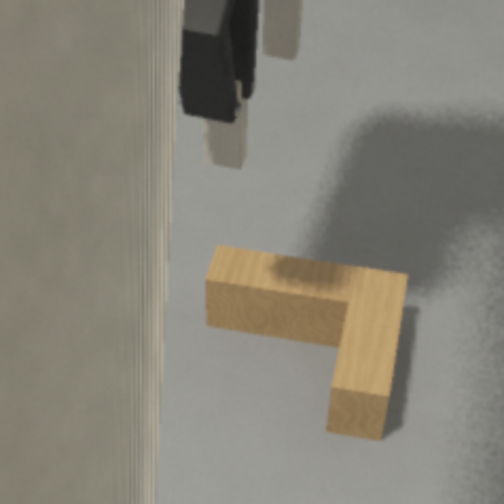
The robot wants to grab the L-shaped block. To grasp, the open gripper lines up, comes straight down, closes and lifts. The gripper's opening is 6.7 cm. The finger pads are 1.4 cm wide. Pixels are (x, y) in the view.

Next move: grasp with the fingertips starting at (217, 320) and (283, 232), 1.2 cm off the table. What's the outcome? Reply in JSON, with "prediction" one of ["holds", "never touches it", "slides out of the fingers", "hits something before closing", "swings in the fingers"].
{"prediction": "holds"}
